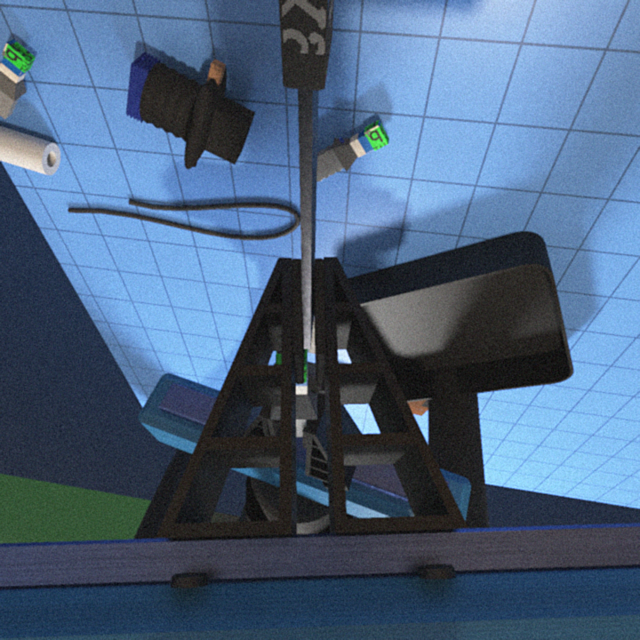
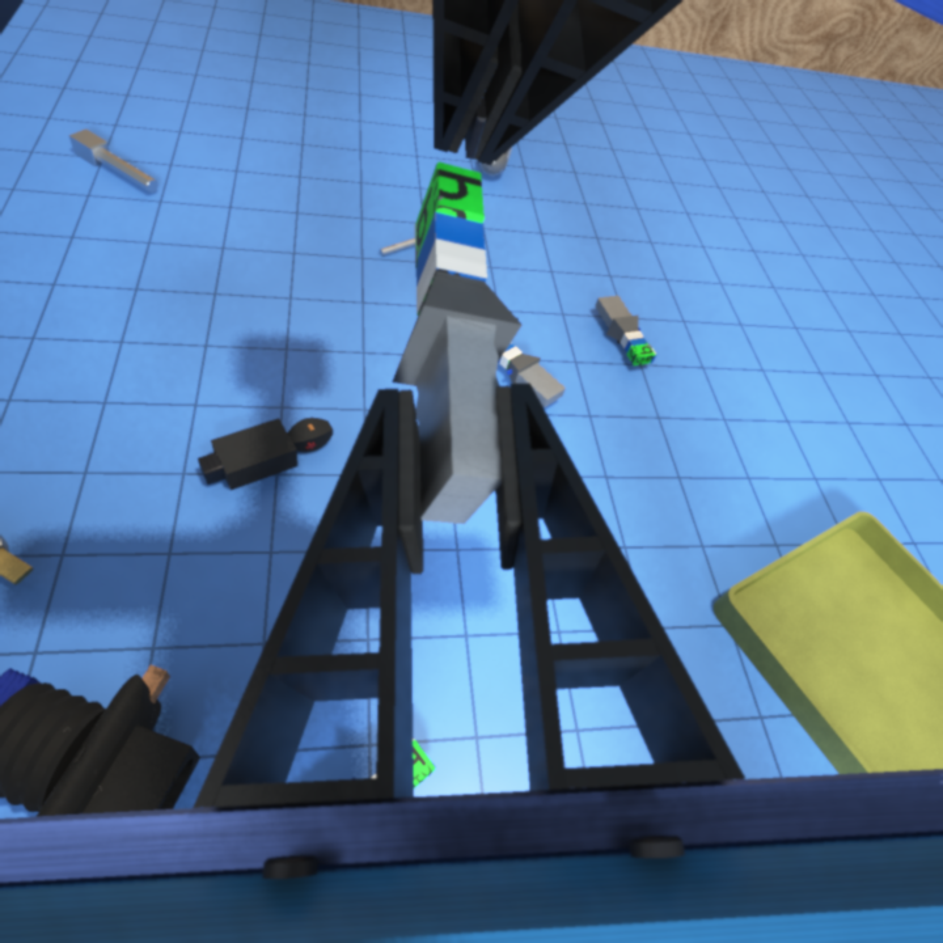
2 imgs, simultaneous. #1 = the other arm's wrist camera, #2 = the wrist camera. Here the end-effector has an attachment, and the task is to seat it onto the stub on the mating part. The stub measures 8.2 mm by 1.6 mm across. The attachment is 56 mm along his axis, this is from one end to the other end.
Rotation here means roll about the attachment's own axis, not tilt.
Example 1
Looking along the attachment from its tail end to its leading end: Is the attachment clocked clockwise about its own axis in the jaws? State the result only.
Yes
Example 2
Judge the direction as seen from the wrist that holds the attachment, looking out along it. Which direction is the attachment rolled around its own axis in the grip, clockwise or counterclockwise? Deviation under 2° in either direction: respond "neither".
Clockwise
